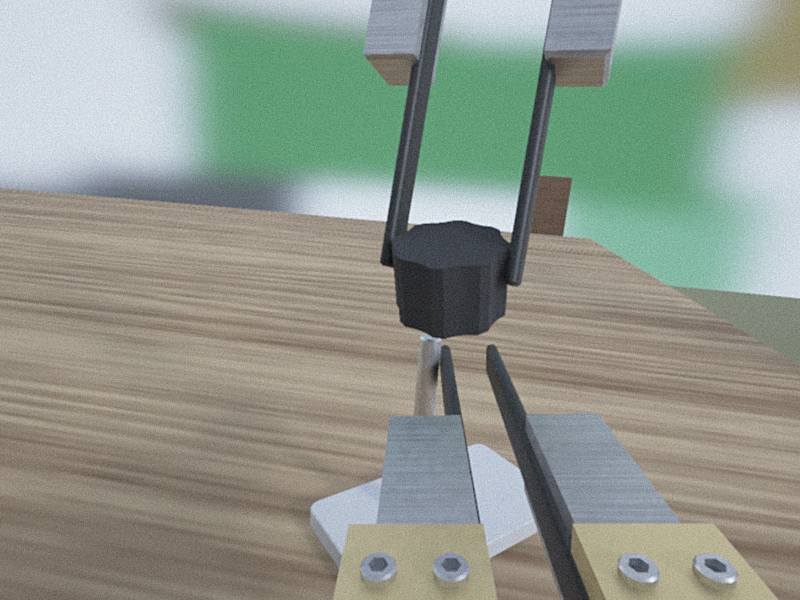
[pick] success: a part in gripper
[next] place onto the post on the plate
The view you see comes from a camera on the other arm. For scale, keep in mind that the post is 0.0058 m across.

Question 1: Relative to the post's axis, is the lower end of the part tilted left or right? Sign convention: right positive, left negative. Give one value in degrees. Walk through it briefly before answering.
Lower end at x=450, y=308
10 mm back along its center line: x=449, y=272
If it were straight, that would be at x=453, y=268
The difference has a component of 4.0 px left
At about 4.17 px/mm, that's 4.0 / 4.17 = 1.0 mm
Its top leans asin(1.0 / 10) = 6° that way, so its lower end points right
Answer: 6

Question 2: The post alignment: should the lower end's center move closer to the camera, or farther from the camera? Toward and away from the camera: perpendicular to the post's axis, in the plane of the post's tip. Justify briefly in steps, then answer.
Lower end at x=450, y=308, post at x=430, y=336
Gap along the axis ≈ 9.7 mm
Pushed straight on, it lands at x=446, y=344
Its miss has a component of 6.4 px closer to the camera
Scale that way ≈ 1.31 px/mm
Offset = 6.4 / 1.31 = 4.9 mm
Answer: farther

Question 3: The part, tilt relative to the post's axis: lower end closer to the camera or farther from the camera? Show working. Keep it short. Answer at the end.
Lower end at x=450, y=308
10 mm back along its center line: x=449, y=272
If it were straight, that would be at x=453, y=268
The difference has a component of 2.3 px closer to the camera
At about 0.83 px/mm, that's 2.3 / 0.83 = 2.8 mm
Its top leans asin(2.8 / 10) = 16° that way, so its lower end points farther from the camera
Answer: farther

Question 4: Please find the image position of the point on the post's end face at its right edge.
x=439, y=337

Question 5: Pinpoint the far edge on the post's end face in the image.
x=431, y=333

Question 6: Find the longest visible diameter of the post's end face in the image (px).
18 px

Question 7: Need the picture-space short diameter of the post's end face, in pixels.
6 px

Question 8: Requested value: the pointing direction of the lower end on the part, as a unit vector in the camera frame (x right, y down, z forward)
[0.06, 0.86, 0.51]
